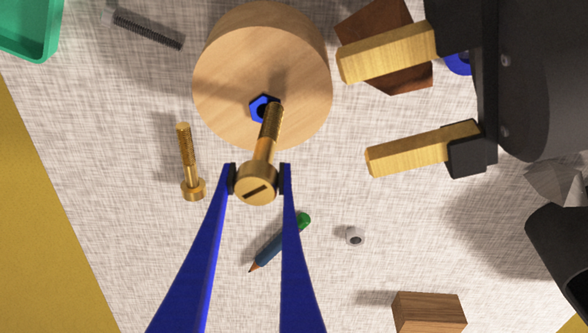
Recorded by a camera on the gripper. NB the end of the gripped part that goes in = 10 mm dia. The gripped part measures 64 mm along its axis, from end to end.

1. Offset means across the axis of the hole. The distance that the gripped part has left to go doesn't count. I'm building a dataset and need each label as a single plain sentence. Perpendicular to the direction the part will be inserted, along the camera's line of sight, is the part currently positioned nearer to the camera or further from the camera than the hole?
It is positioned nearer to the camera.
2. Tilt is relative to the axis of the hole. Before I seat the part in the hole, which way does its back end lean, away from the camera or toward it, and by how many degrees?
Away from the camera, by 1.7 degrees.
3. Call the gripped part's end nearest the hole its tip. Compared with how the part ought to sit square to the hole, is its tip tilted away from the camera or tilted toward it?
Toward it
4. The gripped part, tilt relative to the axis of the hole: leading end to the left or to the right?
Right
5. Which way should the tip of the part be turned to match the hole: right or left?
Left
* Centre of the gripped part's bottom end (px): x=275, y=109
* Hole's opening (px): x=265, y=111
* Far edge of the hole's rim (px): x=265, y=119
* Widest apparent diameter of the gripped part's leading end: 18 px
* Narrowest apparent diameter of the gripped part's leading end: 15 px
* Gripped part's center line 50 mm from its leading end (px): x=260, y=169
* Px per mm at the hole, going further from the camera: 1.5
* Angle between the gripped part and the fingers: 5.8 deg
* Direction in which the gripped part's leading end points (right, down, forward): [0.10, -0.65, 0.75]
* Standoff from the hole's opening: 0.0018 m
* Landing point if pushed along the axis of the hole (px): x=275, y=107
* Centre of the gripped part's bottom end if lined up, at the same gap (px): x=265, y=113
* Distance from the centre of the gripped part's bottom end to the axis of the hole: 0.0059 m
